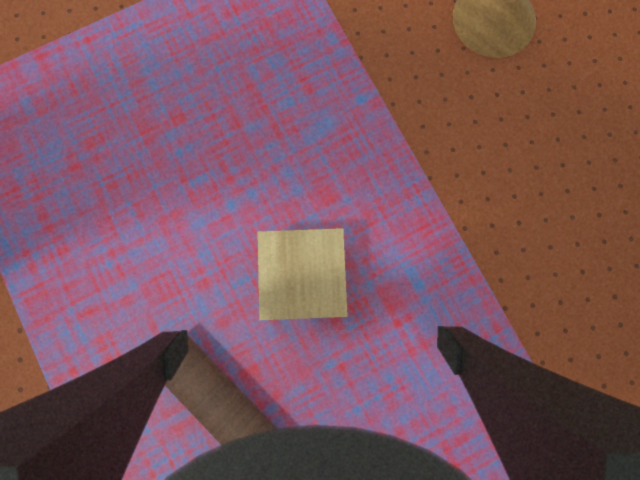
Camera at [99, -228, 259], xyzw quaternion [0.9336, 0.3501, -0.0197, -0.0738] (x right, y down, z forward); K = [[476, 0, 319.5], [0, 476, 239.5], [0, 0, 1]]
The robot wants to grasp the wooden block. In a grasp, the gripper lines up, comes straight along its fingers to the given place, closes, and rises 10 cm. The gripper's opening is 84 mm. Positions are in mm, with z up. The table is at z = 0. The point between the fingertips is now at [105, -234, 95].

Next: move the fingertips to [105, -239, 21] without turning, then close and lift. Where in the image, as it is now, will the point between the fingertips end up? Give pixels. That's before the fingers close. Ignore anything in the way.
[306, 337]

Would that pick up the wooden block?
No
